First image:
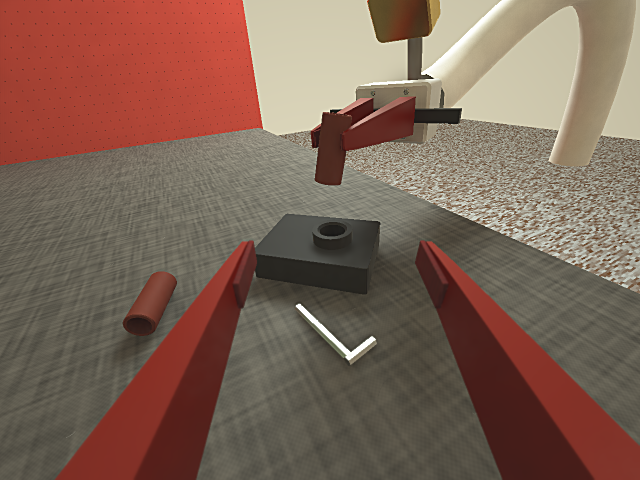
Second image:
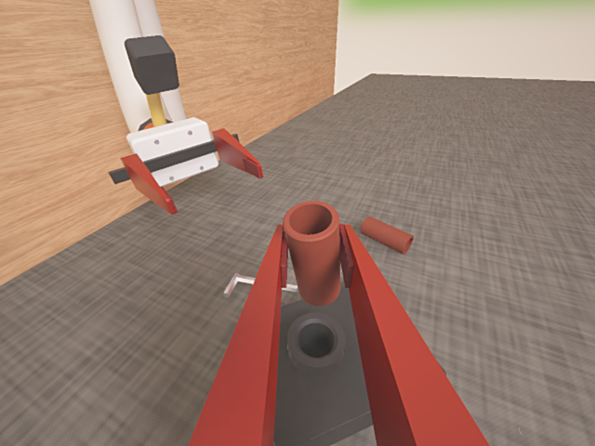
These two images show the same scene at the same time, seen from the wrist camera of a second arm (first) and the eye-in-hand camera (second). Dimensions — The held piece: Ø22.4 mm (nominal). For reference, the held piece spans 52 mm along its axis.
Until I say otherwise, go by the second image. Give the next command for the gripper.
Tilt the held piece's upper end 5 degrees right and 10 degrees away from the camera, pivoting on its leading end. Move the held piece 1 mm left and 2 mm towards the camera. Then push it straight in.
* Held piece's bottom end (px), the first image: (327, 181)
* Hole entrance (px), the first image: (332, 228)
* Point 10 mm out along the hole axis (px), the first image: (331, 219)
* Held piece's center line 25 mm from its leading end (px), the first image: (332, 150)
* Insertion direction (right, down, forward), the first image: [0.06, 0.85, 0.52]
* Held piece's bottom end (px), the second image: (319, 286)
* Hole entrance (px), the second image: (316, 337)
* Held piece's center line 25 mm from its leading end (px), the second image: (315, 258)
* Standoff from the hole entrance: 46 mm
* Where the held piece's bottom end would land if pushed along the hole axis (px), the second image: (317, 334)
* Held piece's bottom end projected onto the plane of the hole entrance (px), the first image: (330, 229)
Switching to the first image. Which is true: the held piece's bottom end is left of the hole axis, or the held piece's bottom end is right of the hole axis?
Left
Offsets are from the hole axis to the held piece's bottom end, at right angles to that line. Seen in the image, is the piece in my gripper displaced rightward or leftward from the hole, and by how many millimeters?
Leftward, 2 mm
